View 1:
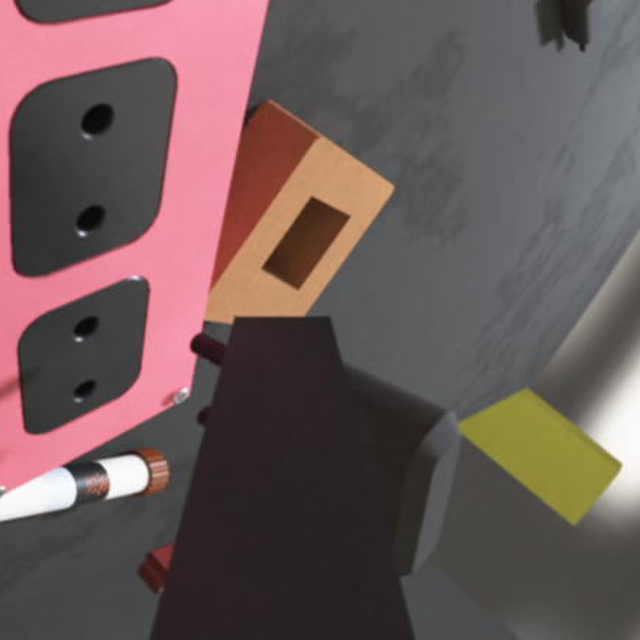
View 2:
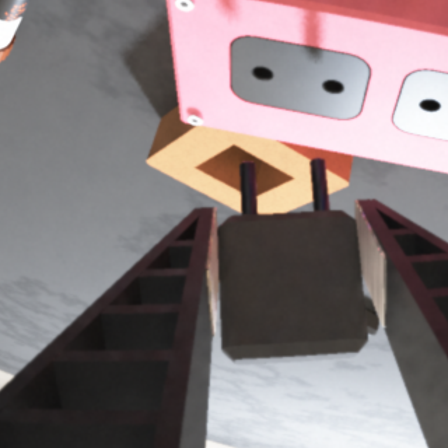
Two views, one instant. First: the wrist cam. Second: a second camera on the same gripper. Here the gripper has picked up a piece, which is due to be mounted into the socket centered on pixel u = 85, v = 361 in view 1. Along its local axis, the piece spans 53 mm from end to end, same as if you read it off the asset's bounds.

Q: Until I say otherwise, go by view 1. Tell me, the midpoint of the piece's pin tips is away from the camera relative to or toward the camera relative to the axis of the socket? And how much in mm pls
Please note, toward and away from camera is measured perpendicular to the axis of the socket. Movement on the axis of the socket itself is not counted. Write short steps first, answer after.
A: View 1: tip at (199, 379), socket at (85, 361)
View 2: tip at (282, 161), socket at (297, 80)
Let g be the gap along the axis, d the offset away from view 1's camera, and s the offset to the right in view 1
s ≈ 14.4 mm
In view 1 it looks 17.1 mm out along the axis: 0.85 g + 0.53 d - 0.03 s = 17.1
In view 2 it looks 0.9 mm across the axis (right is positive): -0.84 d + 0.54 s = 0.9
Solving: g = 15.5 mm, d = 8.2 mm
Answer: Away, 8.2 mm
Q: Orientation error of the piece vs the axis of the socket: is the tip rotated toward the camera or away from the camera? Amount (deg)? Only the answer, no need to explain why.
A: Away, 10 degrees
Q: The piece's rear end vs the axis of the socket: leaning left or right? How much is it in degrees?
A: Right, 12 degrees
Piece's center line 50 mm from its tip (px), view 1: (418, 500)
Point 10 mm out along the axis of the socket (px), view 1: (114, 395)
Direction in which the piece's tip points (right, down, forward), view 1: [-0.78, -0.29, 0.56]
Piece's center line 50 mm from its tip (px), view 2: (294, 345)
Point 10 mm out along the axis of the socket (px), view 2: (290, 110)
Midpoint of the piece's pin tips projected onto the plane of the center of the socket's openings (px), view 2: (293, 114)
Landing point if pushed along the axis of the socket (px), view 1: (151, 330)
